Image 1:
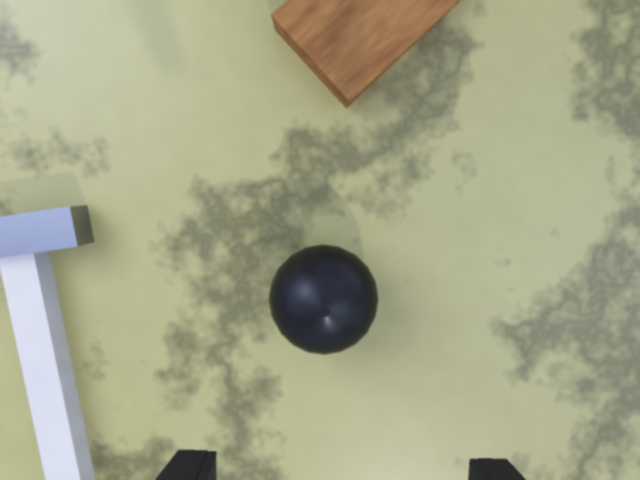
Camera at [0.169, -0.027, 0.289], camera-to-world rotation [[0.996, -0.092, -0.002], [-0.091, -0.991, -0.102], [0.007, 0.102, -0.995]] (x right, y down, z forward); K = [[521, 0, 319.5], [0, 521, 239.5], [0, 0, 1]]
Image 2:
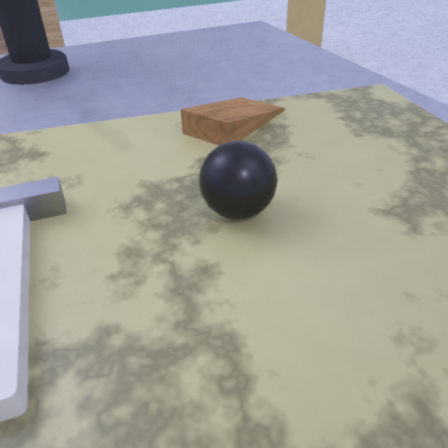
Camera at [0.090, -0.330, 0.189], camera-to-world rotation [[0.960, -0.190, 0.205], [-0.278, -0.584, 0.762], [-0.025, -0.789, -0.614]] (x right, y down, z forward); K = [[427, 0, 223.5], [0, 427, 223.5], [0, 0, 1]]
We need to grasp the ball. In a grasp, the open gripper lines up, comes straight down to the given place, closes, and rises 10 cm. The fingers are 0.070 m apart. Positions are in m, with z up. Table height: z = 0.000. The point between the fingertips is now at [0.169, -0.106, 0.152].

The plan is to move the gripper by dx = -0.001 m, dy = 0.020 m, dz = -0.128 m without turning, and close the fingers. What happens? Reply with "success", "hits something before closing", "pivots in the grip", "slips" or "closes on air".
success

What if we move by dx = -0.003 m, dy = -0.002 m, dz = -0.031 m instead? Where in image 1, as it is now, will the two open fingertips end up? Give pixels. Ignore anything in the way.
[227, 424] and [433, 430]

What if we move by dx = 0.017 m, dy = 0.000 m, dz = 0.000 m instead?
[279, 461] and [530, 468]
